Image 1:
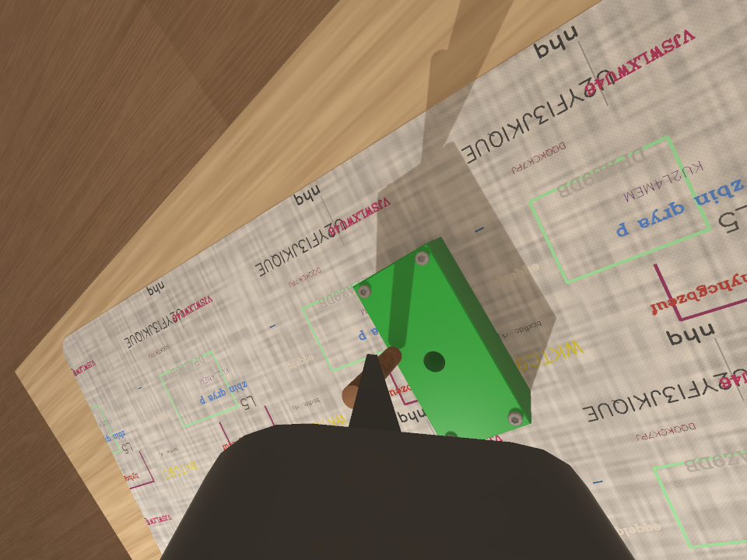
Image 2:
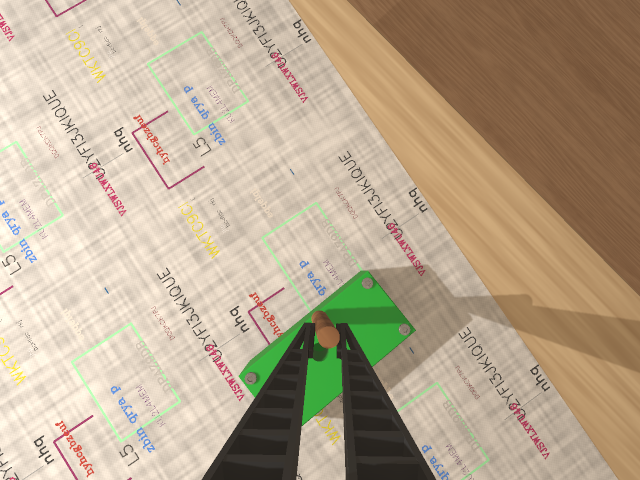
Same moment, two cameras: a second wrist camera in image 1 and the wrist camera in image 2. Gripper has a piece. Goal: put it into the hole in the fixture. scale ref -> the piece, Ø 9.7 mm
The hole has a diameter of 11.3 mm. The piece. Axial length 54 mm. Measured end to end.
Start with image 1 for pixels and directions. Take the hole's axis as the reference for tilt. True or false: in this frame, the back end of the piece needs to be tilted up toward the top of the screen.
False
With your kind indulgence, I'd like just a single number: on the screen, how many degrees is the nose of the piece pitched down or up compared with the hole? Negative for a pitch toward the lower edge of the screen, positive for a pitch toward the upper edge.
-4°
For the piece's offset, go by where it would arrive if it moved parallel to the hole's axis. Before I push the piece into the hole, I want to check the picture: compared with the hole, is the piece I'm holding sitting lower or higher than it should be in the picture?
higher
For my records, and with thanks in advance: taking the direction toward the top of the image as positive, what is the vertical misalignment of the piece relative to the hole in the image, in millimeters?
+2.3 mm
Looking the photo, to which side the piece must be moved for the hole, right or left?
Right
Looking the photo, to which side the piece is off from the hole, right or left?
Left
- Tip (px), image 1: x=392, y=355
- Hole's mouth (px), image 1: x=434, y=361
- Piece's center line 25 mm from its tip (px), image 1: x=377, y=371
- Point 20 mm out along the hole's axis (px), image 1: x=425, y=377
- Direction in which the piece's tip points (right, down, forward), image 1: [0.33, -0.12, 0.94]
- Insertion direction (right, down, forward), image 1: [0.35, -0.18, 0.92]
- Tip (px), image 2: x=319, y=318
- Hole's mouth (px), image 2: x=319, y=352
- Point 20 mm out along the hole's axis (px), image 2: x=319, y=360
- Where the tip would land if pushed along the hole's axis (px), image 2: x=319, y=317
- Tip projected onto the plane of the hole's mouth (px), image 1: x=395, y=352
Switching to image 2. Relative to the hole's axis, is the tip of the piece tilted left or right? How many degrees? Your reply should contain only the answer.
4° left
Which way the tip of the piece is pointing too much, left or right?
It points too much to the left.
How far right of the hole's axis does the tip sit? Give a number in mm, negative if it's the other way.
-0.1
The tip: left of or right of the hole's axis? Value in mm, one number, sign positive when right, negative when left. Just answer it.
-0.1
